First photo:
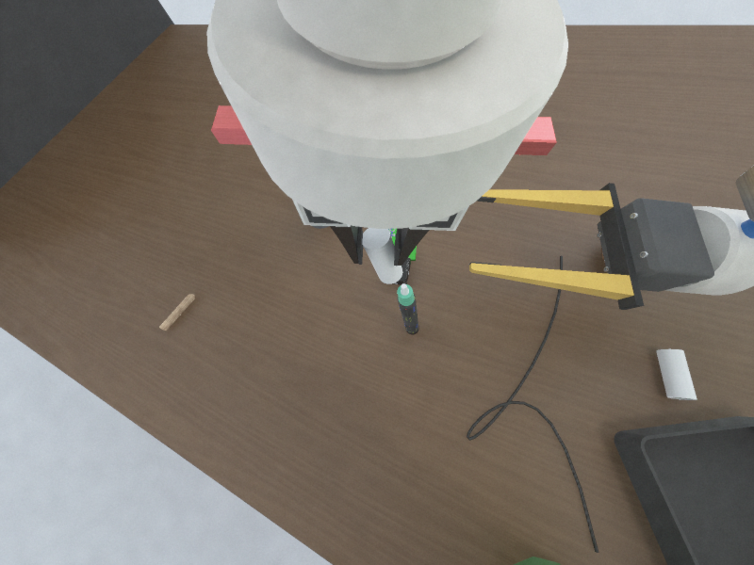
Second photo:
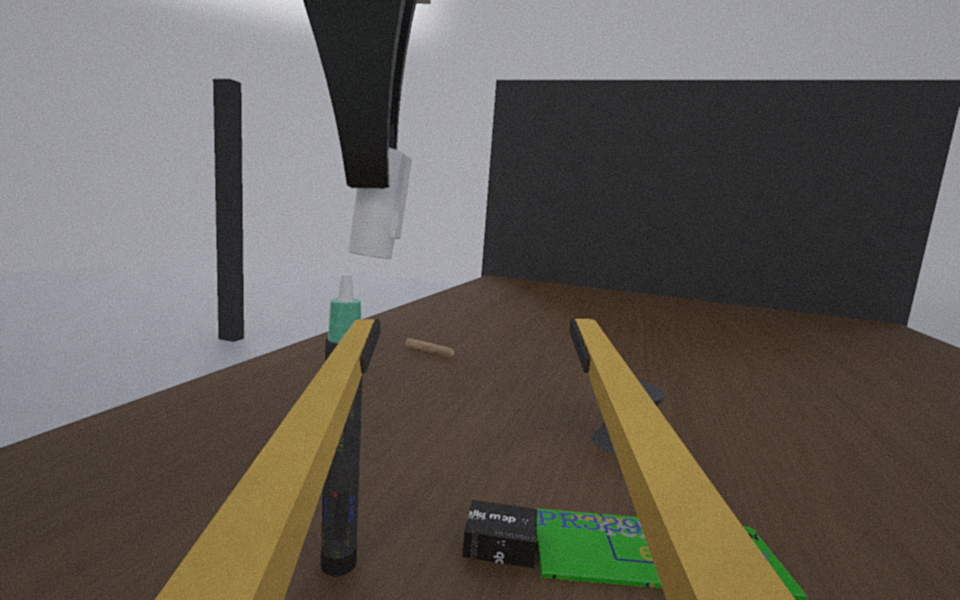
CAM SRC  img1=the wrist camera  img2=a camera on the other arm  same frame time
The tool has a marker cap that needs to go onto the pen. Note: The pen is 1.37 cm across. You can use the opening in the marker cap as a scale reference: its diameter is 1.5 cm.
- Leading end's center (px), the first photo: [390, 273]
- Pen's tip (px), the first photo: [403, 286]
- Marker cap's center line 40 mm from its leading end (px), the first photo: [377, 241]
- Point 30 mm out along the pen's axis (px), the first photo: [400, 268]
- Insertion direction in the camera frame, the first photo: [0.18, 0.38, 0.91]
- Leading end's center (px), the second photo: [369, 255]
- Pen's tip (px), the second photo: [346, 274]
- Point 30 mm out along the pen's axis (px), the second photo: [348, 200]
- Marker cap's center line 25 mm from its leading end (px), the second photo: [378, 197]
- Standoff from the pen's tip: 7.3 mm
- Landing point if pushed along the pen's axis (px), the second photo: [369, 272]
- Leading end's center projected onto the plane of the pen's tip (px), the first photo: [391, 277]

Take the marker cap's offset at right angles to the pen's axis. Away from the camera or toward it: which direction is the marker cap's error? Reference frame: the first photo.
Away from the camera.

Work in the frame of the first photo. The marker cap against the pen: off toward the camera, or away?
away

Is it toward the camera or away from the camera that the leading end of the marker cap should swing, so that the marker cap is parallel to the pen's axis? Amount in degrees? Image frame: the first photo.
Away, 6 degrees

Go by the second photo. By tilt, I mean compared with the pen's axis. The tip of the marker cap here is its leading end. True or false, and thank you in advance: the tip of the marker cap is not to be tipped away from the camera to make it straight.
False

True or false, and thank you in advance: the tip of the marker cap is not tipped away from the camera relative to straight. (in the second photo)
True
